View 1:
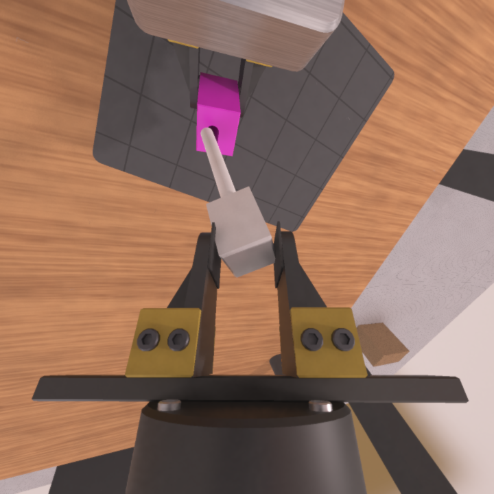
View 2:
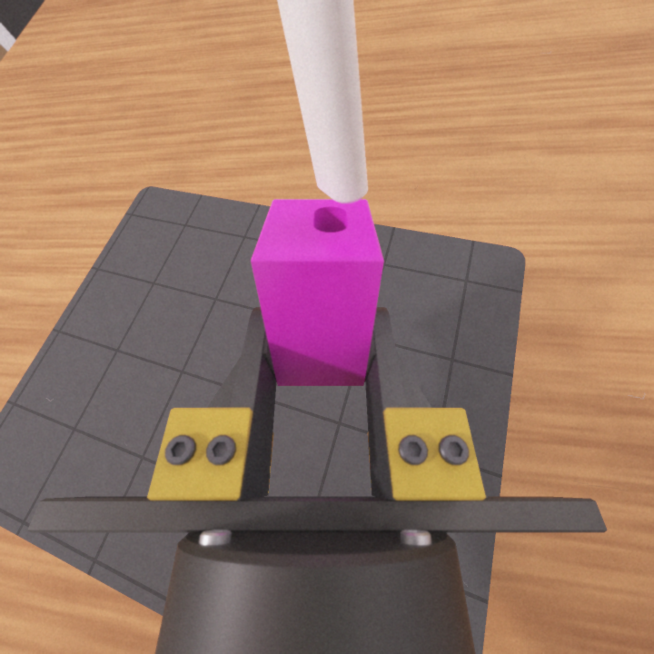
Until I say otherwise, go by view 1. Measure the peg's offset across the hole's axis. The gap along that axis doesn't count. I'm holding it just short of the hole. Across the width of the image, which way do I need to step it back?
To the right.
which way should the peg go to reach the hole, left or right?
right
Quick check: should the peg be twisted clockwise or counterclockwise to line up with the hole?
clockwise
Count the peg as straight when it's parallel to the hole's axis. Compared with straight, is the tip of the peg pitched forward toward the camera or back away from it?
The tip is pitched back away from the camera.
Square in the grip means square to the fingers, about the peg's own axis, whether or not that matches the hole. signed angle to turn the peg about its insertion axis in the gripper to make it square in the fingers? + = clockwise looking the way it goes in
+14°
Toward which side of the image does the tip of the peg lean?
Left
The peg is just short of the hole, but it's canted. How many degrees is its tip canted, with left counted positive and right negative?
+11°
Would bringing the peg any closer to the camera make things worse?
Yes
